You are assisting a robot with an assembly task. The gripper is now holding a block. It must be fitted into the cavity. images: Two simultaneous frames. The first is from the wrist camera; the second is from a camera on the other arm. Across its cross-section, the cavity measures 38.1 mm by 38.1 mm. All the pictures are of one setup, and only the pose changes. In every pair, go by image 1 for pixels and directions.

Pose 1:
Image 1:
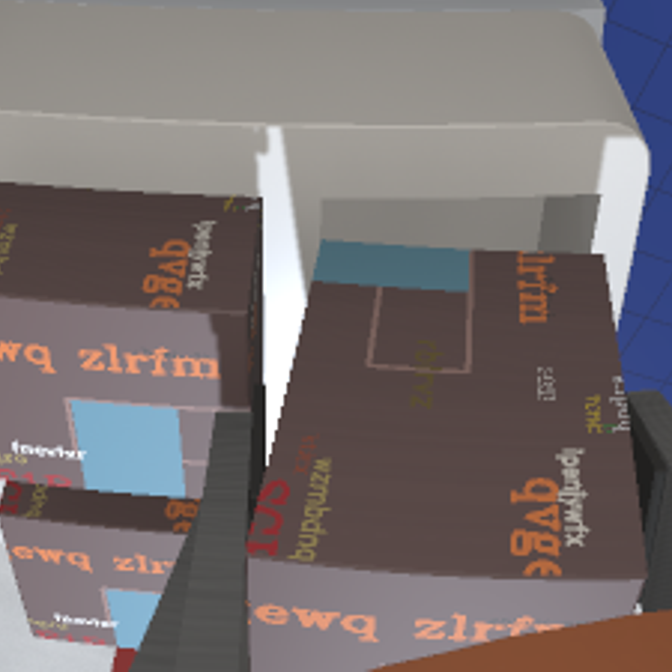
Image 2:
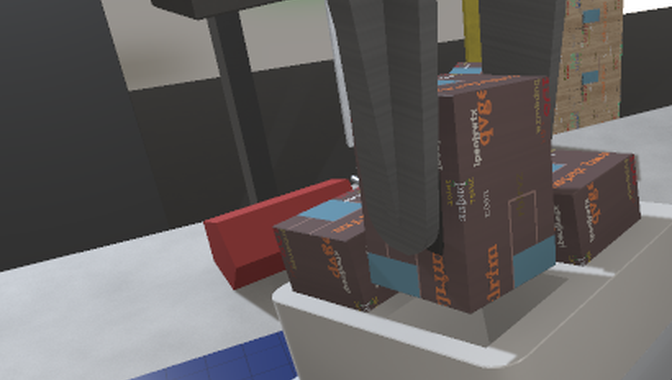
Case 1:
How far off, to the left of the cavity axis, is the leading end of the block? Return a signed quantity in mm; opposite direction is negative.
+0.9
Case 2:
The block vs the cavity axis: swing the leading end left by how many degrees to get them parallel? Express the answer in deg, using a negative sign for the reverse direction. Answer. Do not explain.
+6
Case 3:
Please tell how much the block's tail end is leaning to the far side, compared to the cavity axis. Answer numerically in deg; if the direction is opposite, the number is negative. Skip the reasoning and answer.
-4
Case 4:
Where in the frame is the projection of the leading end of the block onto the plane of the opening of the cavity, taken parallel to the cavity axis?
[447, 319]

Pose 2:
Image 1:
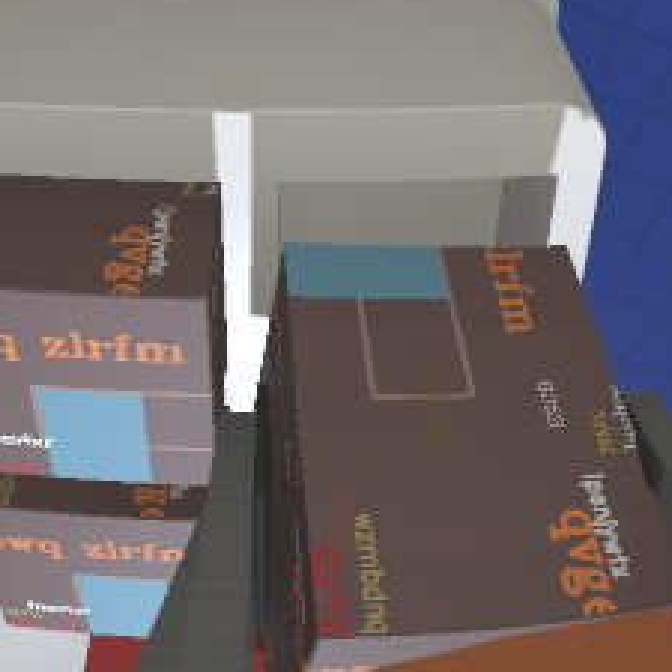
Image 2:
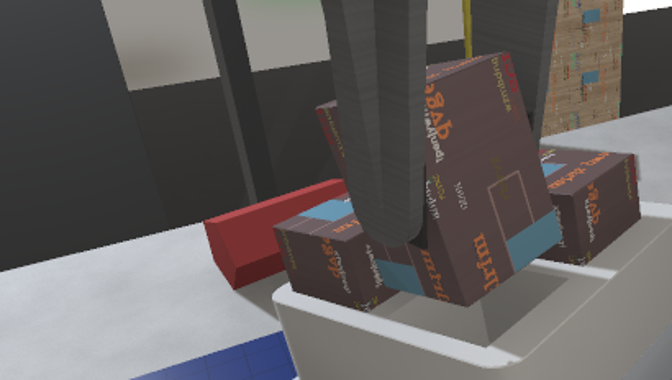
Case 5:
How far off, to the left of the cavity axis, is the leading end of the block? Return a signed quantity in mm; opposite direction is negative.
+2.5
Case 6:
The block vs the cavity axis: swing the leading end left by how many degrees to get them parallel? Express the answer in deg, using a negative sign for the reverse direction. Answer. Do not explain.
-2
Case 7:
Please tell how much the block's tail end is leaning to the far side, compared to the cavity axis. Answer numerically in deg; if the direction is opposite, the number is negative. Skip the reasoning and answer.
+6
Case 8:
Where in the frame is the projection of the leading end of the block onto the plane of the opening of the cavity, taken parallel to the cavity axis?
[396, 291]

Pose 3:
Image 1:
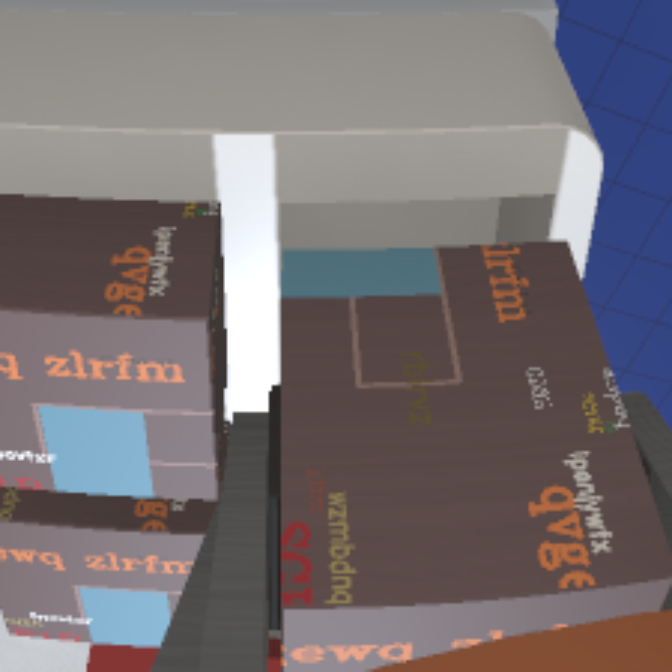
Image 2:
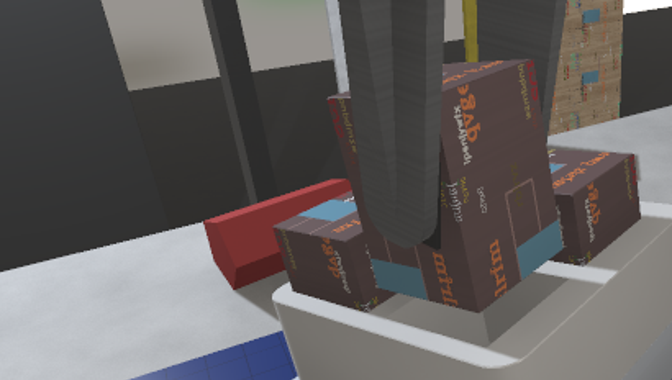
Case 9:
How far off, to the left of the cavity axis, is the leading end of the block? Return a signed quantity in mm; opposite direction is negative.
0.0
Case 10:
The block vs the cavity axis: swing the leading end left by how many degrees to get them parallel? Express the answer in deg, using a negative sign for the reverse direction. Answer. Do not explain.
0
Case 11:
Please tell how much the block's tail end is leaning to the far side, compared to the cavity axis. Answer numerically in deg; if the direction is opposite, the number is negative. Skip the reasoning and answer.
0
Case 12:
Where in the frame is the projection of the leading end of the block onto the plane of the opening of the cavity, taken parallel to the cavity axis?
[410, 301]

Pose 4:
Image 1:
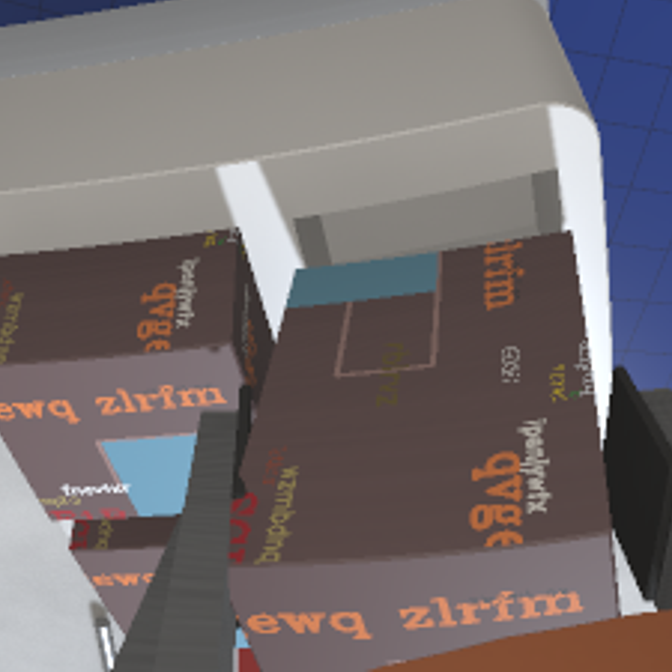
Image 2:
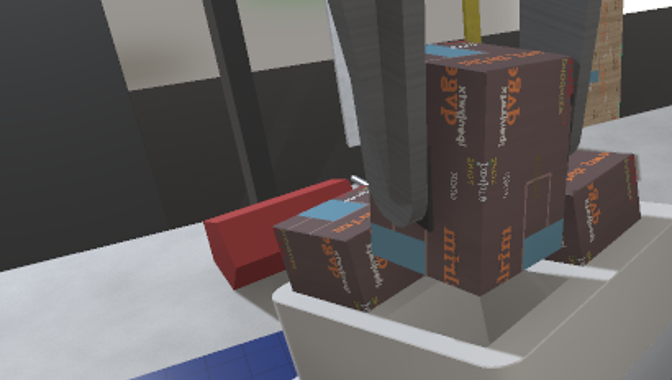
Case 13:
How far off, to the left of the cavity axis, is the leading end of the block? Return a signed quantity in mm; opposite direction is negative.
0.0
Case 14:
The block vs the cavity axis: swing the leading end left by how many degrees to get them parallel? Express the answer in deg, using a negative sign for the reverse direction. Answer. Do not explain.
+7
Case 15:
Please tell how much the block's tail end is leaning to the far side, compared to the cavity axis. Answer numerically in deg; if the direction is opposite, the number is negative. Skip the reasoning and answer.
-10
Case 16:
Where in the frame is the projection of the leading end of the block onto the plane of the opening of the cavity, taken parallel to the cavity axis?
[442, 287]

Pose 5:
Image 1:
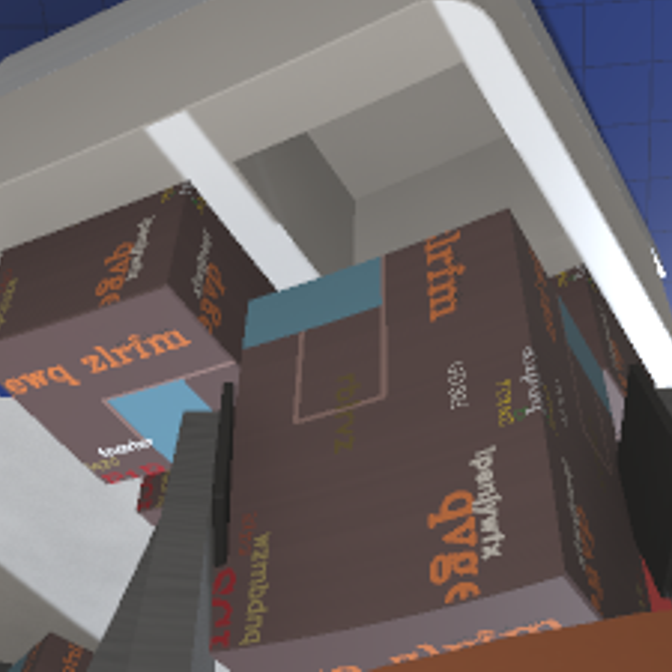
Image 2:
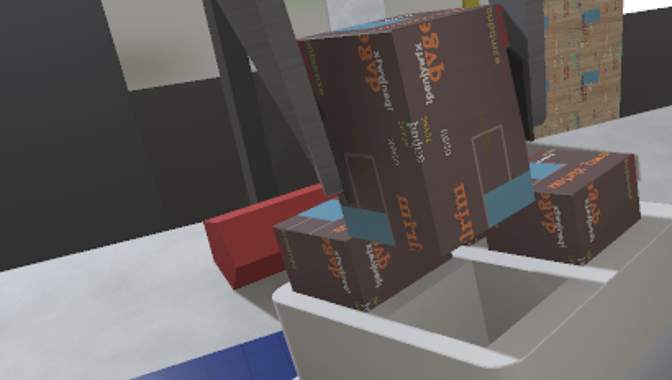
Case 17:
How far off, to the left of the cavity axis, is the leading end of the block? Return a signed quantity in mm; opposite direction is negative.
-3.0
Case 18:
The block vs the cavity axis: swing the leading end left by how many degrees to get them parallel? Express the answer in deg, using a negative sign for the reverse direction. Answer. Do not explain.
0
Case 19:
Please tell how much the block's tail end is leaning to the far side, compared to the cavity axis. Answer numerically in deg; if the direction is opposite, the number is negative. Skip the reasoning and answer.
0
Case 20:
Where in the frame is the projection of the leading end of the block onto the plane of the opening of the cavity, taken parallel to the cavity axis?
[425, 230]

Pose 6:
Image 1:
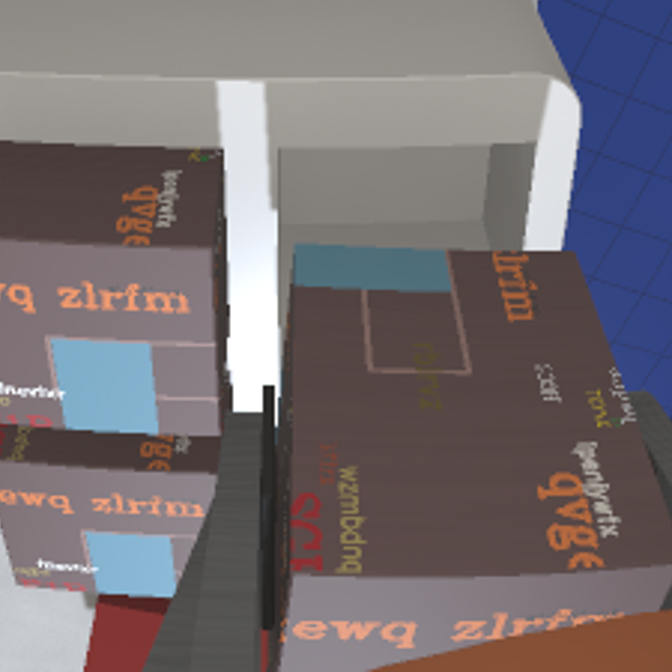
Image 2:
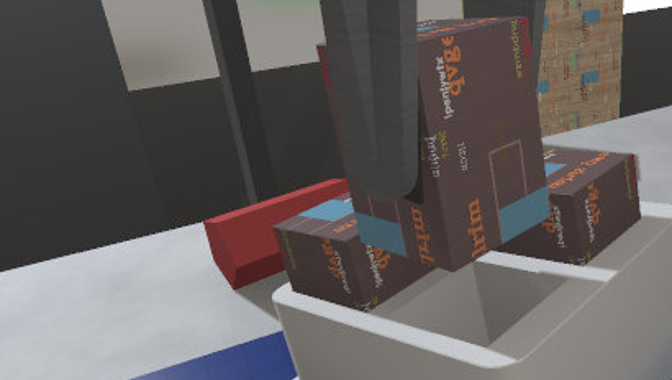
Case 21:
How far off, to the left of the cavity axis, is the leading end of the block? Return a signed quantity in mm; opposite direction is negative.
0.0
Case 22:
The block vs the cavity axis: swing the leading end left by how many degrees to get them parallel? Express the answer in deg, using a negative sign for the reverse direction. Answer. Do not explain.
0
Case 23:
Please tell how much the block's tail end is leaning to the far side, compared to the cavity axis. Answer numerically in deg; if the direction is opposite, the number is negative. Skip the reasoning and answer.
-3
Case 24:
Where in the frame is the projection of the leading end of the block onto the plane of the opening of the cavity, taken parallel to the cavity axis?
[404, 259]
